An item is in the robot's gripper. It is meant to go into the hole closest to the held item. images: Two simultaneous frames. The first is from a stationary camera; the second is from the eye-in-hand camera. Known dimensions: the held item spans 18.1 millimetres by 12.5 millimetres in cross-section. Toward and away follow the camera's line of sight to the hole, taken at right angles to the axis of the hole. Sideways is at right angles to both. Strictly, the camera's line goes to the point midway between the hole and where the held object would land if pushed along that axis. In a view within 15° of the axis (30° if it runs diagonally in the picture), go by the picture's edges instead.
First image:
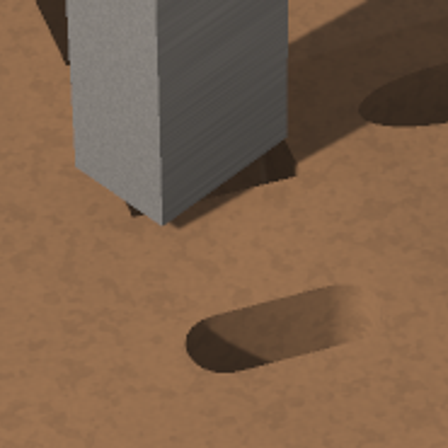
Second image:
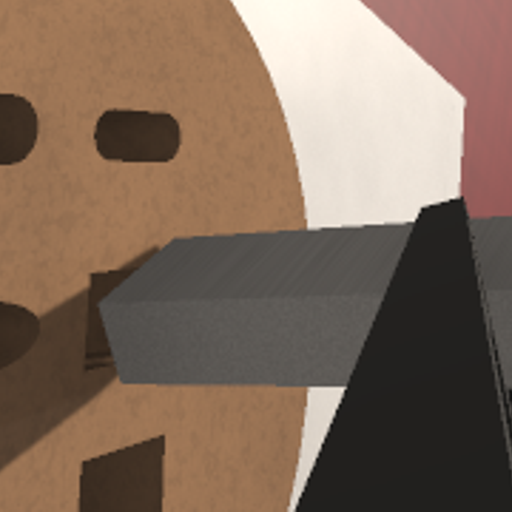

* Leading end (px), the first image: (181, 151)
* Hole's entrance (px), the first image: (197, 155)
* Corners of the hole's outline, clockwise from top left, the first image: (93, 135), (260, 94), (303, 174), (132, 217)
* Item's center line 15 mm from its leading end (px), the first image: (178, 40)
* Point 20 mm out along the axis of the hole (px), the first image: (194, 6)
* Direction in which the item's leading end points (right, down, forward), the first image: [0.02, 0.64, 0.77]
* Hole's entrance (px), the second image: (131, 313)
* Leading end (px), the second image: (149, 307)
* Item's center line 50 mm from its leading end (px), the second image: (436, 298)
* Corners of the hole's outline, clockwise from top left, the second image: (89, 272), (173, 263), (170, 351), (83, 371)
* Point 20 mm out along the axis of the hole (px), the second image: (236, 310)
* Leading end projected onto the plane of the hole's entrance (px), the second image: (140, 307)
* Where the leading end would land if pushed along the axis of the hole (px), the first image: (181, 163)

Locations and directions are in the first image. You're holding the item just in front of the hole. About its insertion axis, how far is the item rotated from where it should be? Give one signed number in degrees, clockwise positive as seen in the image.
-26°

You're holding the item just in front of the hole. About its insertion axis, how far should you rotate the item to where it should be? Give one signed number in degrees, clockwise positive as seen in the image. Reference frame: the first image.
+26°

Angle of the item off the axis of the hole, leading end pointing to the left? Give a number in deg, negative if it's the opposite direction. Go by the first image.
0

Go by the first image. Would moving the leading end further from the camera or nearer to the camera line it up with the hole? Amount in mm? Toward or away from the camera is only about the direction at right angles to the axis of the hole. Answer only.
Further, 1.2 mm

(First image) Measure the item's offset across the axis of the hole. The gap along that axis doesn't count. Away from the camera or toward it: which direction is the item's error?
Toward the camera.
